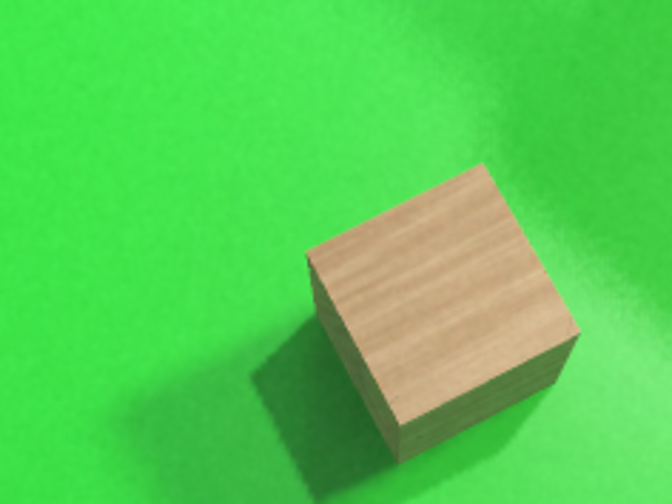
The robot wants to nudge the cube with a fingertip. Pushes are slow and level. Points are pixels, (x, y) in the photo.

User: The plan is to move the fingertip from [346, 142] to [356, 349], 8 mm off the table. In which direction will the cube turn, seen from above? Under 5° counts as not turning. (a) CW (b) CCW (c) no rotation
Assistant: b

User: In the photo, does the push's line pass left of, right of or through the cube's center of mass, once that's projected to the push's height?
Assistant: Left of it

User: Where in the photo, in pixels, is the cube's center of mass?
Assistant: [438, 321]

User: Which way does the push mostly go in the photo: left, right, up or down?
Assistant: down
